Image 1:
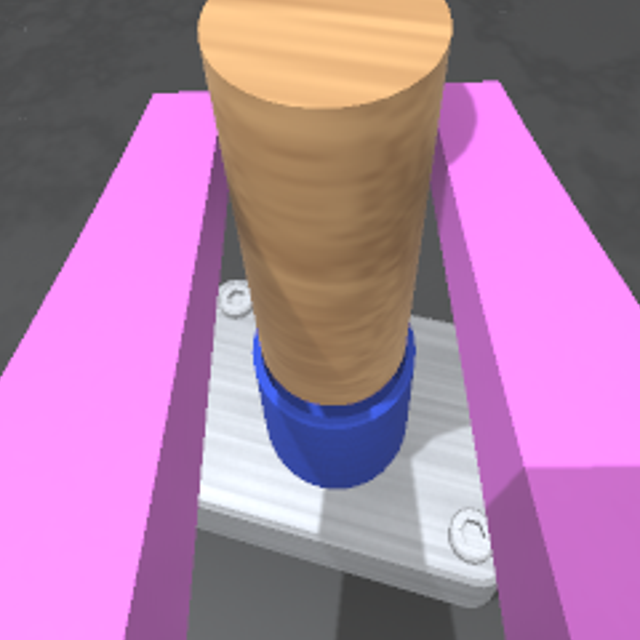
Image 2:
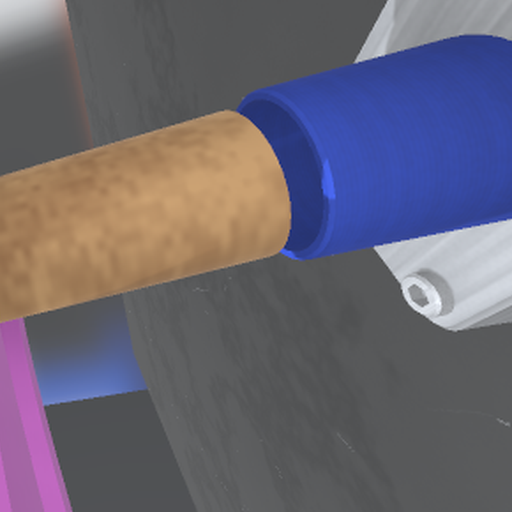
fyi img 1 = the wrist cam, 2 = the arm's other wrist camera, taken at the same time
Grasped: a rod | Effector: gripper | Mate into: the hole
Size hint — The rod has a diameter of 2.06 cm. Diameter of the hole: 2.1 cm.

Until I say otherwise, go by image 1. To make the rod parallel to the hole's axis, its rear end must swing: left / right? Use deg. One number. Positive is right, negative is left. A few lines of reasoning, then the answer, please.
Leading end at (332, 328)
50 mm back along its center line: (325, 64)
If it were straight, that would be at (322, 43)
The difference has a component of 2.7 px right
At about 11.28 px/mm, that's 2.7 / 11.28 = 0.2 mm
Its rear end leans asin(0.2 / 50) = 0° that way
Answer: 0
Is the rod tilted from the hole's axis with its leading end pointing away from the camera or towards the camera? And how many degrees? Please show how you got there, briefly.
Leading end at (332, 328)
50 mm back along its center line: (325, 64)
If it were straight, that would be at (322, 43)
The difference has a component of 19.9 px towards the camera
At about 6.95 px/mm, that's 19.9 / 6.95 = 2.9 mm
Its rear end leans asin(2.9 / 50) = 3° that way, so its leading end points away from the camera
Answer: Away, 3 deg
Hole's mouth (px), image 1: (333, 342)
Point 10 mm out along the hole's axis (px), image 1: (332, 304)
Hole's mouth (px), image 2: (270, 175)
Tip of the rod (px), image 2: (240, 183)
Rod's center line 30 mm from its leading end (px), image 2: (27, 241)
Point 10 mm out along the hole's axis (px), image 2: (193, 194)
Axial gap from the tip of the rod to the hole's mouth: 3.9 mm
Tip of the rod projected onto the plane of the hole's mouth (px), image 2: (271, 176)
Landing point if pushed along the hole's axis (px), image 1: (333, 342)
